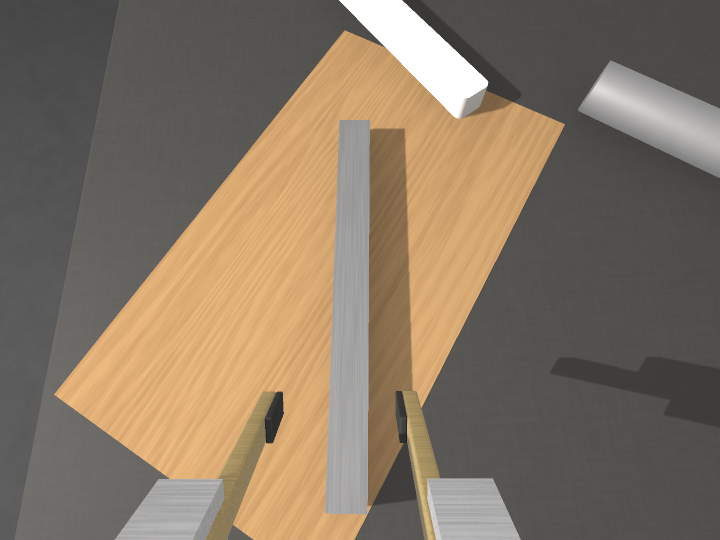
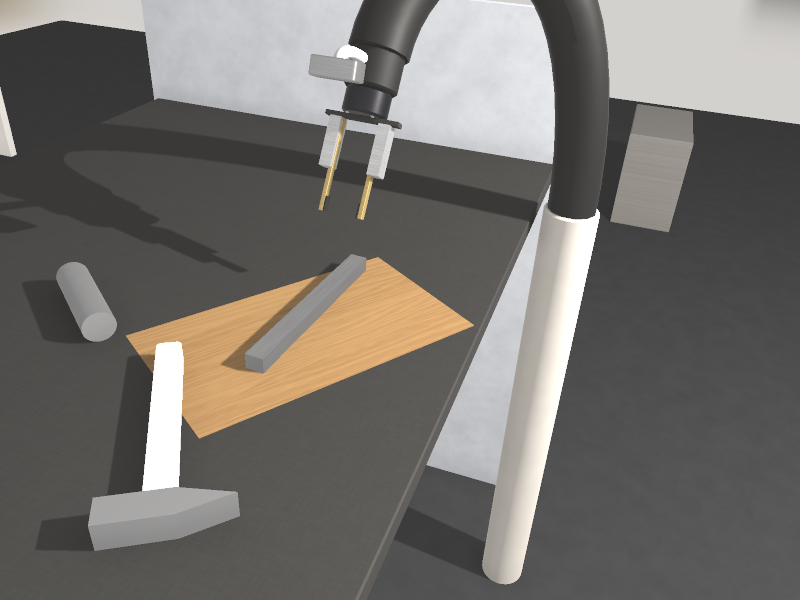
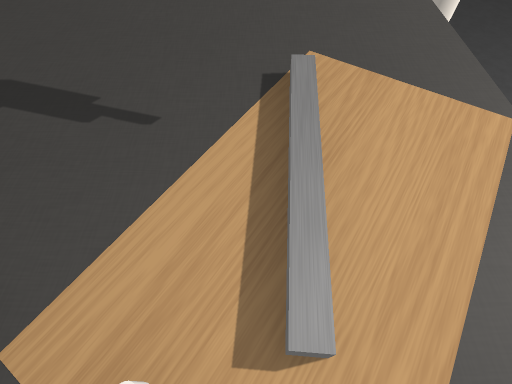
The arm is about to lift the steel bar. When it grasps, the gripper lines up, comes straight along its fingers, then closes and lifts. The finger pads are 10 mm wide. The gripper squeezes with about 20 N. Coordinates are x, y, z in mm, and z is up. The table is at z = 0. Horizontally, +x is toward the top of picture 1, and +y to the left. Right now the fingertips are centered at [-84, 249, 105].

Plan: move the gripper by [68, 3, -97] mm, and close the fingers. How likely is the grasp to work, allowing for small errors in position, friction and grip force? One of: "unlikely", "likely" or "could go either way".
likely

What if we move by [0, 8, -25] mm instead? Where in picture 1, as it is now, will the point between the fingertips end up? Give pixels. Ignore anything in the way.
[324, 403]

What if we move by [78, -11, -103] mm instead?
[365, 287]

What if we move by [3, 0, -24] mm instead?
[342, 396]

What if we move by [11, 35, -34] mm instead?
[270, 380]

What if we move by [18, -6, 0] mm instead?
[355, 354]

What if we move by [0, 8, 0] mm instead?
[318, 402]

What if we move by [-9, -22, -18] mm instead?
[394, 425]

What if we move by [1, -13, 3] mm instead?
[373, 399]
